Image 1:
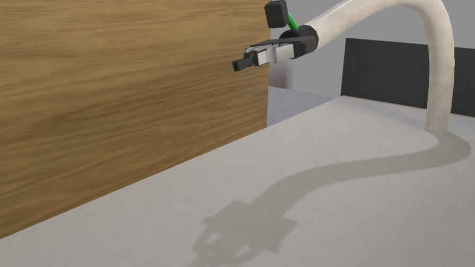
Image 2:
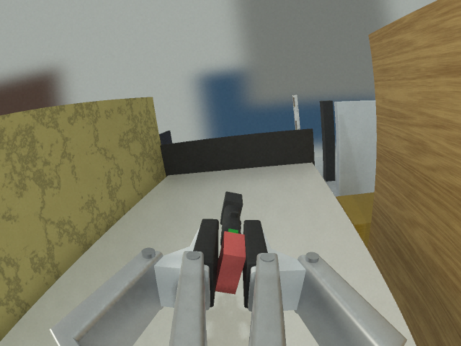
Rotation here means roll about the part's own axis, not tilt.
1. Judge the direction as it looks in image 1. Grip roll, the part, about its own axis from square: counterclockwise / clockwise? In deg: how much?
Counterclockwise, 10 degrees

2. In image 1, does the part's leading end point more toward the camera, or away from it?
Toward

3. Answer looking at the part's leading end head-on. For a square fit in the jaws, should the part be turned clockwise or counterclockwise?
Clockwise
